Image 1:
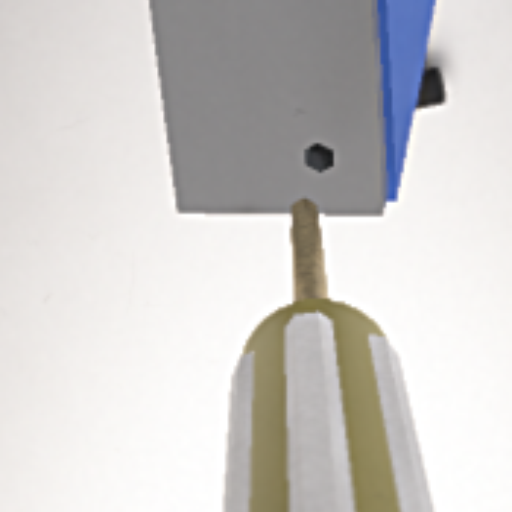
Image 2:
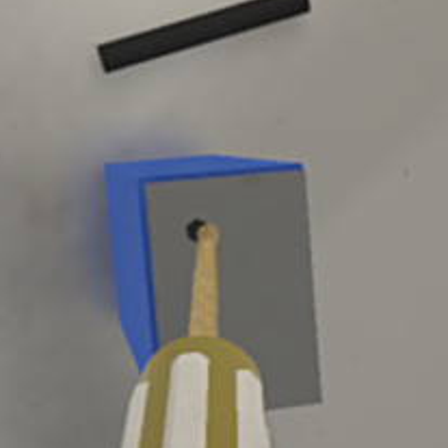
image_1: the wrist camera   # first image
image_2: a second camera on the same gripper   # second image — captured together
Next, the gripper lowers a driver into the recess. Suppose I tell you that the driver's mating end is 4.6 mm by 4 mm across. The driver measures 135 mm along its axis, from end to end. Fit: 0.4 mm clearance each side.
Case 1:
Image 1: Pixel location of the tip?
(304, 211)

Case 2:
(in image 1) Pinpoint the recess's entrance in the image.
(319, 157)

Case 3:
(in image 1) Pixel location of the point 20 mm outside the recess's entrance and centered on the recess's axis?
(299, 220)

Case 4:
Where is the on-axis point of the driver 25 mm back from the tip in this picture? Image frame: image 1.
(308, 261)

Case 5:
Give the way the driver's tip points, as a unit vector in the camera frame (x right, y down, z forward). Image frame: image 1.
[-0.03, -0.27, 0.96]

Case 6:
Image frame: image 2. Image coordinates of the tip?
(208, 232)

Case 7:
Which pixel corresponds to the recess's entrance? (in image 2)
(197, 230)

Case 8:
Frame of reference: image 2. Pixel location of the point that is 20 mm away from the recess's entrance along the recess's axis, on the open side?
(212, 239)

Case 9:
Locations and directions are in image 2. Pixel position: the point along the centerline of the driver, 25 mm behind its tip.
(206, 281)

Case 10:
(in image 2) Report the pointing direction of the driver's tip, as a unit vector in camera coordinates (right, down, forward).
[-0.03, -0.35, 0.94]

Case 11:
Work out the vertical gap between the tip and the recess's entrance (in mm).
16

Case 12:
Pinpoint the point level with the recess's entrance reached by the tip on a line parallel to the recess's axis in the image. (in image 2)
(197, 226)

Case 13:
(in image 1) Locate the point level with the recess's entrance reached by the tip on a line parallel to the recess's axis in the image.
(319, 163)

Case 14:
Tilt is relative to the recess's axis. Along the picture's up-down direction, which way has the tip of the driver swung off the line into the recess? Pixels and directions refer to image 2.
Upward

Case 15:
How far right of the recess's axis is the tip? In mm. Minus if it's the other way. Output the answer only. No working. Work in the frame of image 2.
0

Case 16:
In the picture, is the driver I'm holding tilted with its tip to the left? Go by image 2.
No

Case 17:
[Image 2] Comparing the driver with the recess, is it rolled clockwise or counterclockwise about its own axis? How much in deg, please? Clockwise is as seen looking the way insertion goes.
3° clockwise

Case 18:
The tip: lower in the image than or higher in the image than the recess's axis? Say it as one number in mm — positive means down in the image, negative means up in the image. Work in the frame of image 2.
-1

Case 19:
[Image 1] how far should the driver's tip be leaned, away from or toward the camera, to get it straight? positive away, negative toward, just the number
-17°
